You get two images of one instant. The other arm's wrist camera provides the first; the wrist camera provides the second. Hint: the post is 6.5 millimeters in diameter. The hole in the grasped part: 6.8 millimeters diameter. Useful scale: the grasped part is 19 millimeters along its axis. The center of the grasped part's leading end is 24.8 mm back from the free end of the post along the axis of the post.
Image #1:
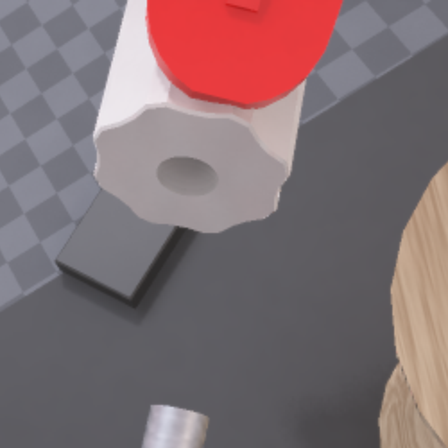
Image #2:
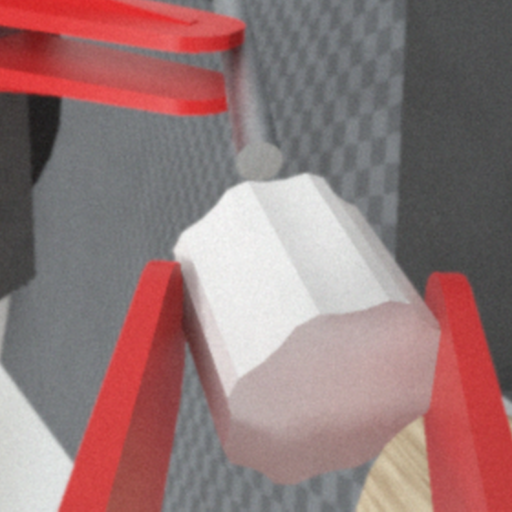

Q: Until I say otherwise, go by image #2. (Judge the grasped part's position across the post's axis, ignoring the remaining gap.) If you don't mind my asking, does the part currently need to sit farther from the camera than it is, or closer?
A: farther
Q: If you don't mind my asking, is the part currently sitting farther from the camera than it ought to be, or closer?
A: closer
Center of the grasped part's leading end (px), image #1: (187, 177)
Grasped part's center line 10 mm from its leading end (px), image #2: (301, 322)
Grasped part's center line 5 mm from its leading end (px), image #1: (195, 138)
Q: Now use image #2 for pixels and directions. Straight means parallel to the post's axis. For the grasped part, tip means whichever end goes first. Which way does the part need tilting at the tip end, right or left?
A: Right
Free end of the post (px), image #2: (259, 161)
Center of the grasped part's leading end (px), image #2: (267, 256)
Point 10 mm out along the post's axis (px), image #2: (267, 206)
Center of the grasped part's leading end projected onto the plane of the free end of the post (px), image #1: (136, 400)
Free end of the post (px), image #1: (180, 412)
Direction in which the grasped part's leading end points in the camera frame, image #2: [-0.34, -0.46, 0.82]
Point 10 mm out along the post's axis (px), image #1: (199, 323)
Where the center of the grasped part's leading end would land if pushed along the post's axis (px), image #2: (246, 131)
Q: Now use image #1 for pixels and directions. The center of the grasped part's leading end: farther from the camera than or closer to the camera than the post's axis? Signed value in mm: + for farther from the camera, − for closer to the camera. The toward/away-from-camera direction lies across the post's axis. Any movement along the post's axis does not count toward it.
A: -2
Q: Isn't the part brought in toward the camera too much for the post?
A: Yes
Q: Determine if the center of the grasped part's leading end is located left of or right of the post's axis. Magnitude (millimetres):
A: 5 mm left
